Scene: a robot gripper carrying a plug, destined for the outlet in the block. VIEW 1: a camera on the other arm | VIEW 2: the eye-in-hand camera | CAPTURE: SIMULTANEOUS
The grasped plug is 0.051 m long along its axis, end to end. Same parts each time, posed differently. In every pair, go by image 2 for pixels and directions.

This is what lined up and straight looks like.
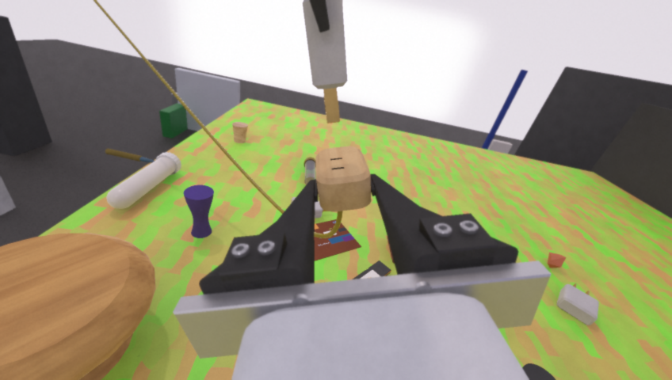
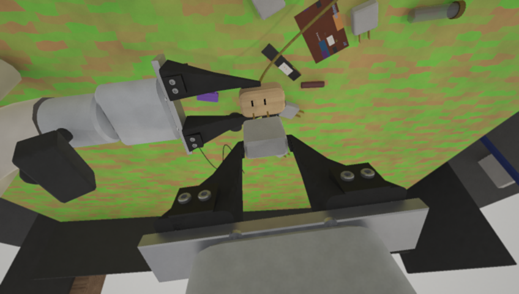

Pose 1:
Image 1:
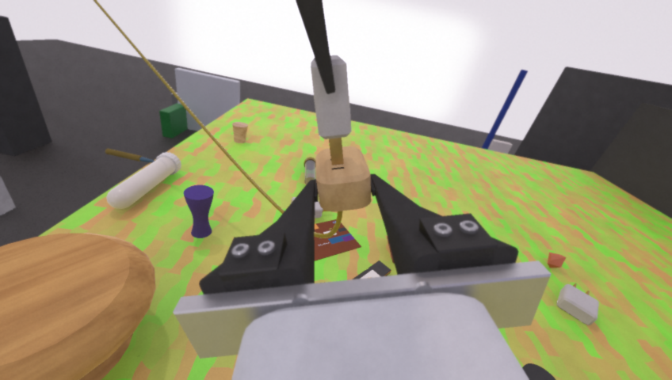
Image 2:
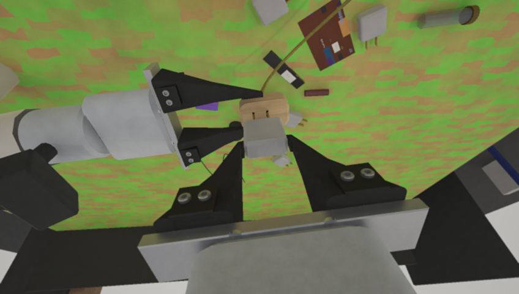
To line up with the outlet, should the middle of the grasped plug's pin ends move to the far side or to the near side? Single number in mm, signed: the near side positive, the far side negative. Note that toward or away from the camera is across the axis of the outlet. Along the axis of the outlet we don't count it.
0
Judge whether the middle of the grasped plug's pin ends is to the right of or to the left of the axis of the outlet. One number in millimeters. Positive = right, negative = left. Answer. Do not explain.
0
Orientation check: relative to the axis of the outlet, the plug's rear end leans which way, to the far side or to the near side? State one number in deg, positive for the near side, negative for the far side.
0
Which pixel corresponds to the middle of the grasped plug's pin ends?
(260, 116)
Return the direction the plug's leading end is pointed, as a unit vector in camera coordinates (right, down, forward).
[-0.07, -0.60, 0.80]
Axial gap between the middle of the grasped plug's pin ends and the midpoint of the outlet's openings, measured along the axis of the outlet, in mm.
2 mm

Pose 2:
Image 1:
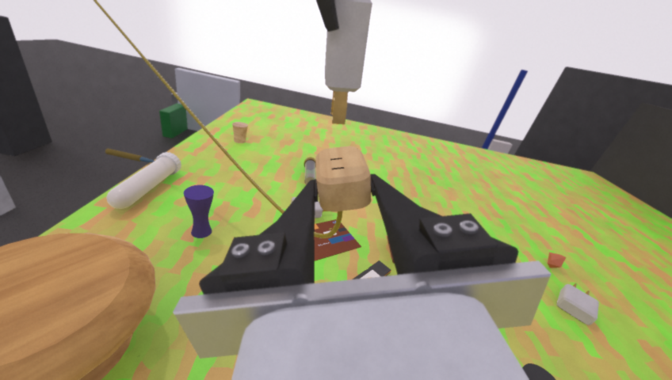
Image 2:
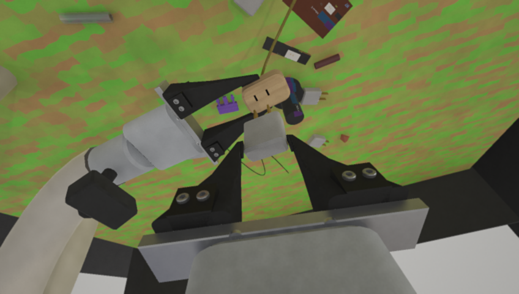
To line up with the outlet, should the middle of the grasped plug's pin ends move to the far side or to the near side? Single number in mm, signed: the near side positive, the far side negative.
3
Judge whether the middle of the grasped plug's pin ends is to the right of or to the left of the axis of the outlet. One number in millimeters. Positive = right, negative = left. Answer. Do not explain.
-2
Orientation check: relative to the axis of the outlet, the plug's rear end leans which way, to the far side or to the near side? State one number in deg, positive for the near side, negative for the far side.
-11
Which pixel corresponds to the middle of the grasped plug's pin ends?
(262, 109)
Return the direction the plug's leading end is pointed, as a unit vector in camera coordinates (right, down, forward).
[-0.05, -0.72, 0.69]
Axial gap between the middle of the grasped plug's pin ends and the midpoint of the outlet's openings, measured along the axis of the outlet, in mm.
25 mm

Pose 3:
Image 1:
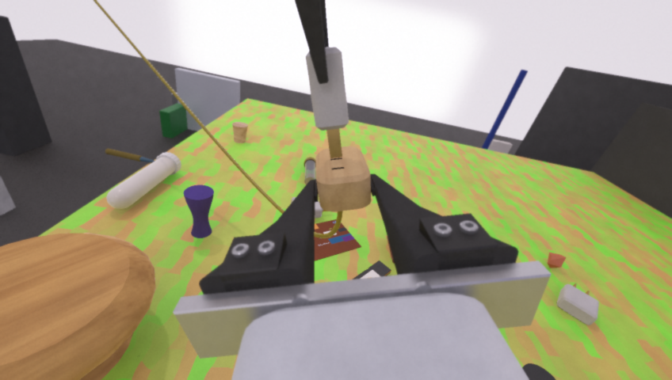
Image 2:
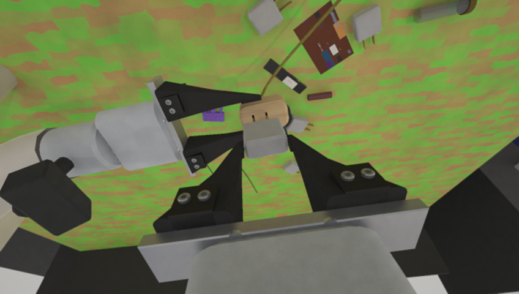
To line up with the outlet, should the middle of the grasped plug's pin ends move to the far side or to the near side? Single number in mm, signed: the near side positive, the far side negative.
0
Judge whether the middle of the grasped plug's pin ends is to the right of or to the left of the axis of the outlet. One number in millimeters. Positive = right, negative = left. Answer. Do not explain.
0
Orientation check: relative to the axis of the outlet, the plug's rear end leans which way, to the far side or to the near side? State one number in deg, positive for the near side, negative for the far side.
2
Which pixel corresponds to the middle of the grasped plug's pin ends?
(260, 119)
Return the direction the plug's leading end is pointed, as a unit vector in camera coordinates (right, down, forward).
[-0.08, -0.51, 0.85]
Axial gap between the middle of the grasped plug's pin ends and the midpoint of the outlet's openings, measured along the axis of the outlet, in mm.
6 mm

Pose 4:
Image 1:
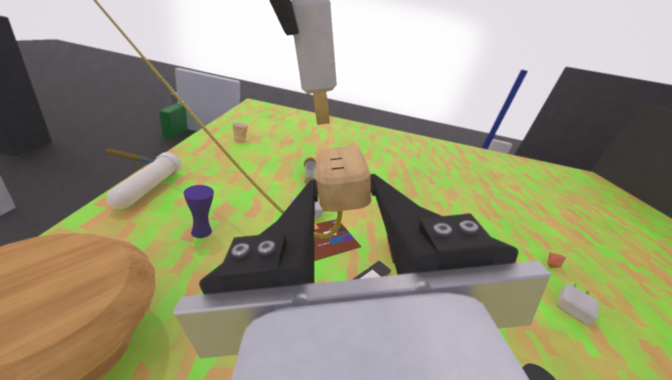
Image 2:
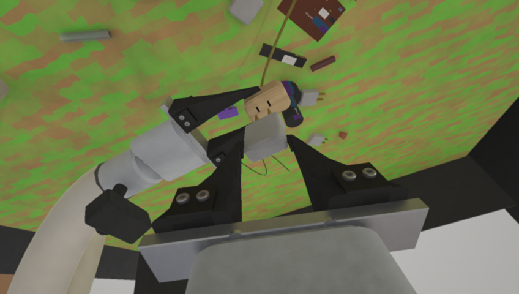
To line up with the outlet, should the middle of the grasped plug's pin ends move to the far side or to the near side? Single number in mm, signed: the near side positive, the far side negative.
-5
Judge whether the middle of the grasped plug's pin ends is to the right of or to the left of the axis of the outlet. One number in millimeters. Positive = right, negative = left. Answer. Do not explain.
-2
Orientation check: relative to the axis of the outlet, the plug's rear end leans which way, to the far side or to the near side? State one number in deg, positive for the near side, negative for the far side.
-1
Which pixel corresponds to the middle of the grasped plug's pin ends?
(263, 114)
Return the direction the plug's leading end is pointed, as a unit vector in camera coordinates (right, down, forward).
[-0.01, -0.63, 0.78]
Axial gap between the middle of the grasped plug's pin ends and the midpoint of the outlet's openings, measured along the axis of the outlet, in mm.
25 mm

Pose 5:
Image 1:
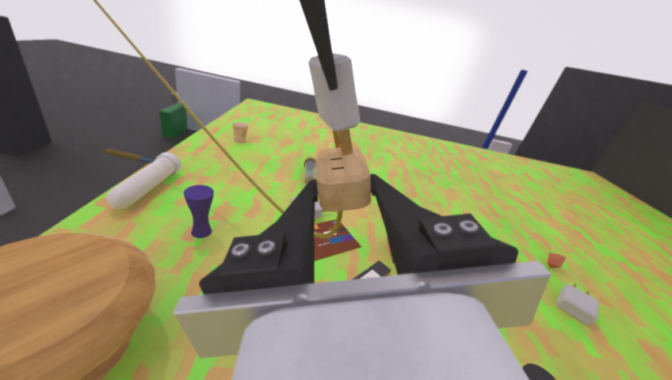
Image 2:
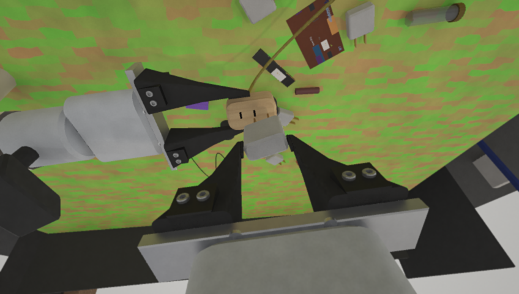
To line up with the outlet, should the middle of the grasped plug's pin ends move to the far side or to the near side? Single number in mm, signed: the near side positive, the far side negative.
6
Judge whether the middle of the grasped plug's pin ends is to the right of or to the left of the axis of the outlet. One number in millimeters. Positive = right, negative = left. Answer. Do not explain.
12
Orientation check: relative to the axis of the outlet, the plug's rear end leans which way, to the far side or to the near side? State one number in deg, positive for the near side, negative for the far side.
5
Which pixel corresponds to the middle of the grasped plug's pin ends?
(261, 118)
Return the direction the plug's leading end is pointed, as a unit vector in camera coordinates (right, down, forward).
[-0.05, -0.54, 0.84]
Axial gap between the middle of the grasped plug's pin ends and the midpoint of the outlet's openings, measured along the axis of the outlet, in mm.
2 mm
